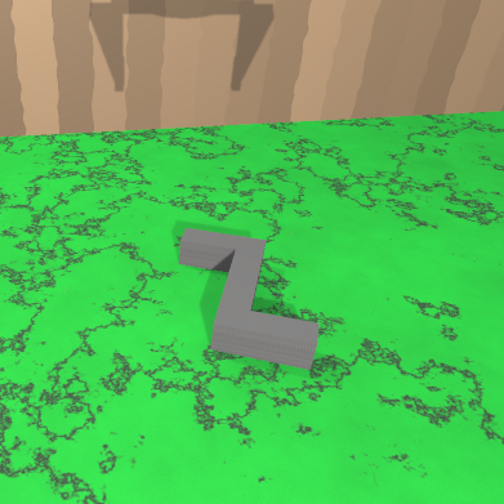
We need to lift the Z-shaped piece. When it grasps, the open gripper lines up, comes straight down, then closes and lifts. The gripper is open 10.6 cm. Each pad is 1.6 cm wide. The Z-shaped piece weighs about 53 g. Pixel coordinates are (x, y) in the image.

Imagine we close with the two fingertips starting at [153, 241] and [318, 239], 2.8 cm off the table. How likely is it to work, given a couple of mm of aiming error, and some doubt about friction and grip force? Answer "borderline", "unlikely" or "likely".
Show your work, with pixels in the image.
Way in: clear.
Between the pads: nothing. They close 0.9 cm short of it.
Answer: unlikely
